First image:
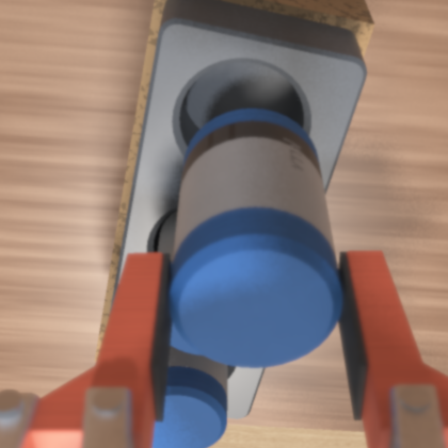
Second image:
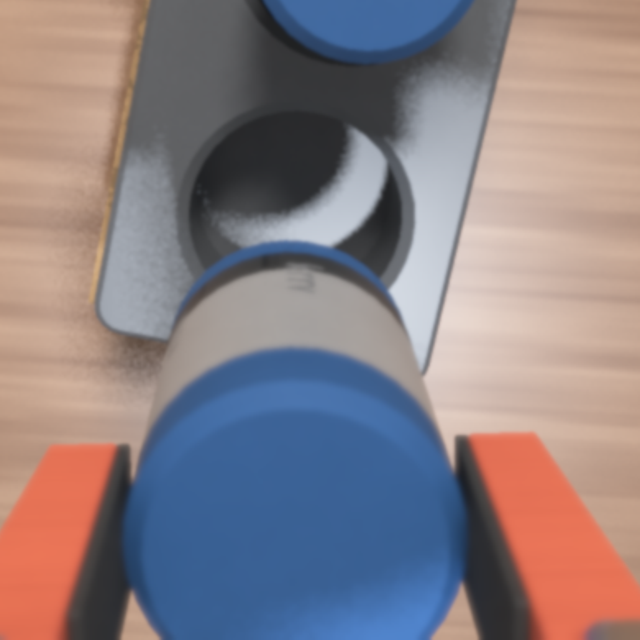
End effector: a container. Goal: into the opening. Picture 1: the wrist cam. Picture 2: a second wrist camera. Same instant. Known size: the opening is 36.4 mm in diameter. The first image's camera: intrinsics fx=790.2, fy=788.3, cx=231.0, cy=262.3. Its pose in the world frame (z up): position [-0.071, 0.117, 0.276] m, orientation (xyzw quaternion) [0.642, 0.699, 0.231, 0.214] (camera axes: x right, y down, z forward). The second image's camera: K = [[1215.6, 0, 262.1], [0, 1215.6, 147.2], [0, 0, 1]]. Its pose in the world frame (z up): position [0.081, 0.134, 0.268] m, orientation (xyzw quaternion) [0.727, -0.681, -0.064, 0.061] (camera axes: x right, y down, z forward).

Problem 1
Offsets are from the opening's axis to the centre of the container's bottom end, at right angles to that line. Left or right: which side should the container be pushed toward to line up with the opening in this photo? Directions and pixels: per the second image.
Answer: right
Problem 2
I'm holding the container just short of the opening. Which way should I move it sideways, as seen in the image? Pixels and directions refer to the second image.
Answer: Right.
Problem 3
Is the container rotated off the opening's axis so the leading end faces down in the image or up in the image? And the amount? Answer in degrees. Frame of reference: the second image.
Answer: 0°
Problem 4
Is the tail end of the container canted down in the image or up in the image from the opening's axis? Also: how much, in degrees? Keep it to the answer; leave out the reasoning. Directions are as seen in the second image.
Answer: 0°
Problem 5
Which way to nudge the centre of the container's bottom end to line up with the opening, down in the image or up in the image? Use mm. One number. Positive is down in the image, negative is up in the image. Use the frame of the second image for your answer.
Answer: -9
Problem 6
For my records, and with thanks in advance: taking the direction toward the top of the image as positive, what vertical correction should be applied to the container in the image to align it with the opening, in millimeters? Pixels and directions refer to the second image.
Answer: +9 mm
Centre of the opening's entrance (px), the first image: [241, 124]
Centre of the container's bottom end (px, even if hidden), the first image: [251, 166]
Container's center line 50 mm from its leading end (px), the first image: [255, 296]
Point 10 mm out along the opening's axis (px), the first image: [242, 140]
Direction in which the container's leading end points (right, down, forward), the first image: [0.00, -0.60, 0.80]
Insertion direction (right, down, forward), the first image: [0.00, -0.60, 0.80]
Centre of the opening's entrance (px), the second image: [295, 219]
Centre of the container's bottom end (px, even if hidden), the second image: [288, 351]
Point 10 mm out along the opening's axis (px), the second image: [296, 234]
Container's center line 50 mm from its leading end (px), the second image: [294, 530]
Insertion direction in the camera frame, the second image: [0.01, -0.18, 0.98]
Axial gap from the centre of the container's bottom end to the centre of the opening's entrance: 40 mm
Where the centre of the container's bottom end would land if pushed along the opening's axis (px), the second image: [285, 270]
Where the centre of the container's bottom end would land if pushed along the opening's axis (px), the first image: [248, 95]
